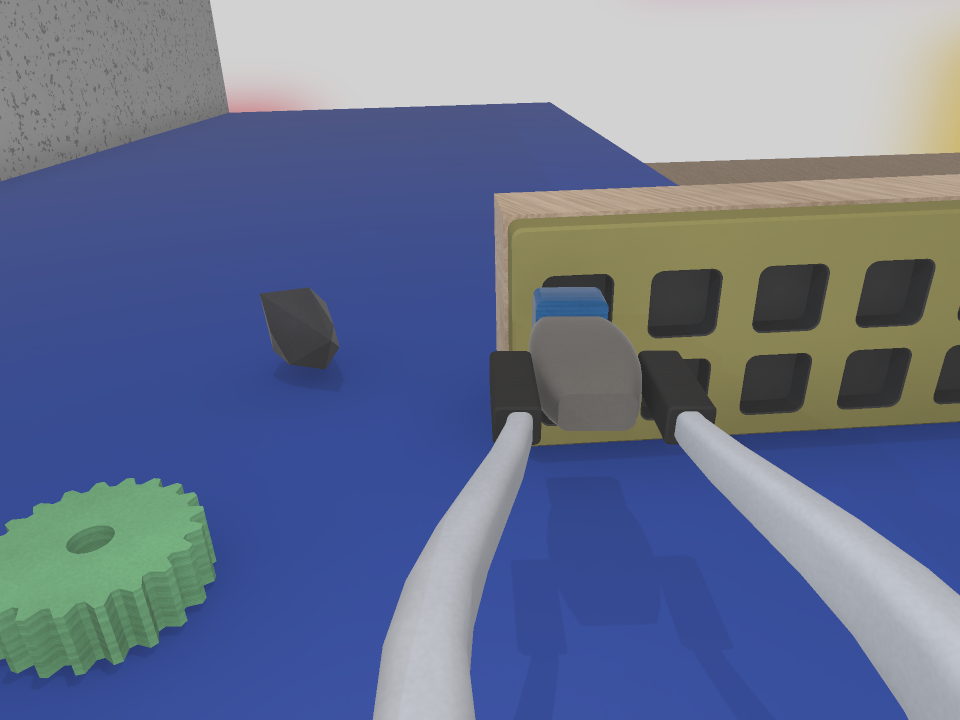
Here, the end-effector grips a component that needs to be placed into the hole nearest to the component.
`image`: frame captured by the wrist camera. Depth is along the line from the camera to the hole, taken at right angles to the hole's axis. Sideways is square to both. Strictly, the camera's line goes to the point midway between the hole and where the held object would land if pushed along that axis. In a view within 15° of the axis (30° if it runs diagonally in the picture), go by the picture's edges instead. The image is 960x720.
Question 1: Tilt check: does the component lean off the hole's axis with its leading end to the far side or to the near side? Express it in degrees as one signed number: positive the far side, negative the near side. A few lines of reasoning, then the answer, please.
Leading end at (565, 318)
50 mm back along its center line: (596, 408)
If it were straight, that would be at (609, 408)
The difference has a component of 5.7 px to the near side
At about 4.28 px/mm, that's 5.7 / 4.28 = 1.3 mm
Its rear end leans asin(1.3 / 50) = 1° that way, so its leading end points to the far side
Answer: +1

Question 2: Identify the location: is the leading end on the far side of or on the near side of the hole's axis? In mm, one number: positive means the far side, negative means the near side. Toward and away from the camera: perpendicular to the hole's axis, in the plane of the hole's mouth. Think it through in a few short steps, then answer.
Leading end at (565, 318), hole at (577, 309)
Gap along the axis ≈ 10.8 mm
Pushed straight in, it lands at (558, 304)
Its miss has a component of 13.5 px to the near side
Scale that way ≈ 3.27 px/mm
Offset = 13.5 / 3.27 = 4.1 mm
Answer: -4.1

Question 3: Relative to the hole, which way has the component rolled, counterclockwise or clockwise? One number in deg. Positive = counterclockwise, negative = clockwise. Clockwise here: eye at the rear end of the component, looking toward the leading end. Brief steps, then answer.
Across its leading end, its midline runs from (533, 318) to (597, 317)
Matched to the hole, that would run from (533, 319) to (597, 317)
So it's rolled about 1° clockwise
Answer: -1

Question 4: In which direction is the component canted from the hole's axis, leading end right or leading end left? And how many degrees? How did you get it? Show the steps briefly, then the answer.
Leading end at (565, 318)
50 mm back along its center line: (596, 408)
If it were straight, that would be at (609, 408)
The difference has a component of 12.0 px left
At about 5.04 px/mm, that's 12.0 / 5.04 = 2.4 mm
Its rear end leans asin(2.4 / 50) = 3° that way, so its leading end points right
Answer: 3° right

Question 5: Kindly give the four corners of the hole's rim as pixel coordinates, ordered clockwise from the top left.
(543, 278), (613, 274), (609, 339), (542, 342)

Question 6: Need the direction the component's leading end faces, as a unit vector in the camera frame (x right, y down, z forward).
[-0.01, -0.43, 0.90]

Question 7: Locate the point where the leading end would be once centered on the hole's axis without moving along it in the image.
(585, 323)
